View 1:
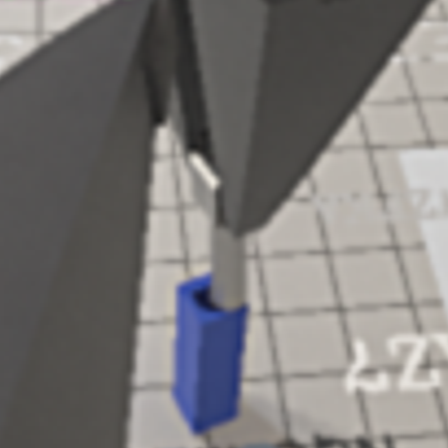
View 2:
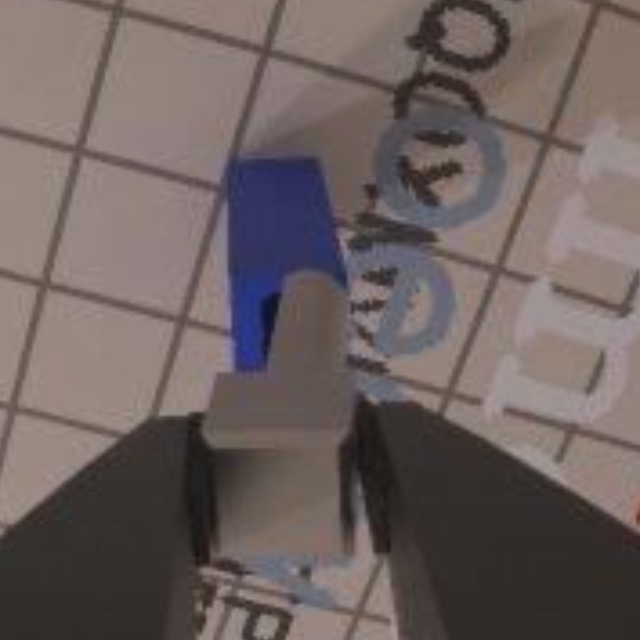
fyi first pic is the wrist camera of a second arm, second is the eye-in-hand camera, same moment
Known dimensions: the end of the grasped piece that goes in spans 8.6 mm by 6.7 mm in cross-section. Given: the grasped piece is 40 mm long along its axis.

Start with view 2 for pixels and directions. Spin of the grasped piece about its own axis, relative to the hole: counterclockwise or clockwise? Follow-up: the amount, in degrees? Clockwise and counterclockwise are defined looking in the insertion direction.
1° counterclockwise
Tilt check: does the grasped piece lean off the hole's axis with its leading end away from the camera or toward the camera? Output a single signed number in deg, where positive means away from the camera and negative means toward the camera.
0
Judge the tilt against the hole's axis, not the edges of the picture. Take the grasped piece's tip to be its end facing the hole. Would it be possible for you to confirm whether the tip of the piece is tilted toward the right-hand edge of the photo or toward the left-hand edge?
It is tilted toward the right-hand edge.
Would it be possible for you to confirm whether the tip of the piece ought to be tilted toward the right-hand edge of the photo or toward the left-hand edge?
It ought to be tilted toward the left-hand edge.
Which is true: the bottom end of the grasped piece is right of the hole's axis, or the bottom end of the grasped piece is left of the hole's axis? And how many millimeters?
2.4 mm right
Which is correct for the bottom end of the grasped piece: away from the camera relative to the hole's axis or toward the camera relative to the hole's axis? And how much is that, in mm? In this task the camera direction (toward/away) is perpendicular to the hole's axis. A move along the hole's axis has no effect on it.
2.9 mm toward
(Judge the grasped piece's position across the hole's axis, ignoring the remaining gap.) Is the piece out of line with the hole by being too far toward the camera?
Yes
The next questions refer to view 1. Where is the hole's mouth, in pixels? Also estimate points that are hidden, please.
(213, 294)
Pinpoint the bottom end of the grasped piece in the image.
(229, 296)
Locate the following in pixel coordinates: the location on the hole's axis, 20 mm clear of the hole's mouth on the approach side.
(217, 237)
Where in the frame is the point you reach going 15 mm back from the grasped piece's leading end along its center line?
(228, 248)
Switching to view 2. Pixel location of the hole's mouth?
(290, 332)
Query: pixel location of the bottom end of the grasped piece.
(310, 306)
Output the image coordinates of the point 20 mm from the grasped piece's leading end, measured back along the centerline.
(296, 390)
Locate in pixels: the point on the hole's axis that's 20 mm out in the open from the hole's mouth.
(300, 416)
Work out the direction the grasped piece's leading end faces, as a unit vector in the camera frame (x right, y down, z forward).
[0.14, -0.49, 0.86]
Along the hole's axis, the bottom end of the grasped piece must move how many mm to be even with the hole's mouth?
0.5 mm
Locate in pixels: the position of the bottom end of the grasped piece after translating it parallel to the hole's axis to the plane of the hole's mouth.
(309, 305)
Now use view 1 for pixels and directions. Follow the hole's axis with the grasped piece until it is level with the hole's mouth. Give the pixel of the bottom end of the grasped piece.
(229, 297)
